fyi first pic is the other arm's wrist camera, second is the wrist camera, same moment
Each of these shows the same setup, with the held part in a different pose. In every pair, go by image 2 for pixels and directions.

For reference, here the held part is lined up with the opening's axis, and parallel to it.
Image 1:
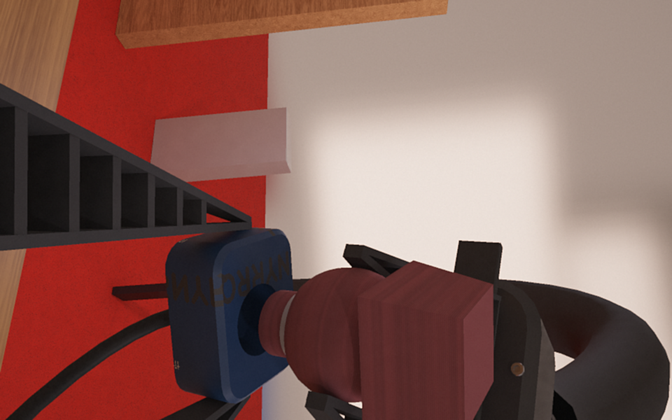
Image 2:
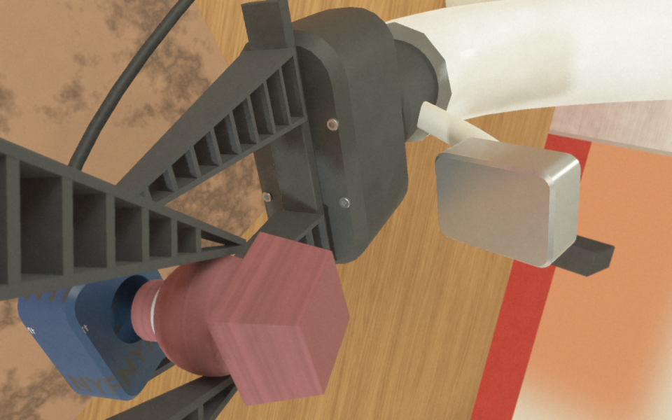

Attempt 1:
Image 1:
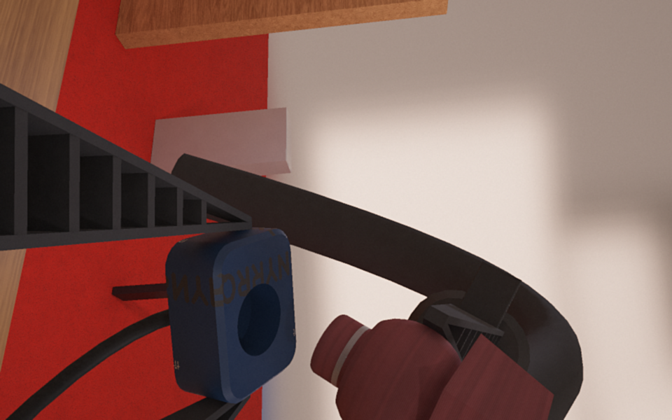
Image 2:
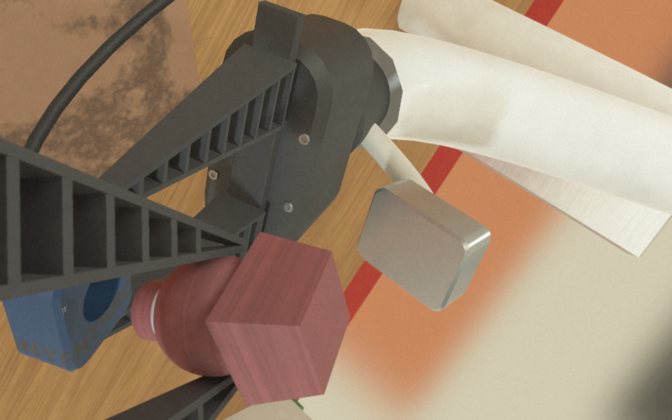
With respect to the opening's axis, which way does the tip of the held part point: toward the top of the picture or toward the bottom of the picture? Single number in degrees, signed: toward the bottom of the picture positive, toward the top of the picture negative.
12
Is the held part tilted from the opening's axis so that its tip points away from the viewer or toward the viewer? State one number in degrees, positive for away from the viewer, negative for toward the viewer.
20
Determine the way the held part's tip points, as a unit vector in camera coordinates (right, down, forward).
[-0.94, 0.01, 0.34]
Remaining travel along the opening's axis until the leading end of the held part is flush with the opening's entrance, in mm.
16.8 mm
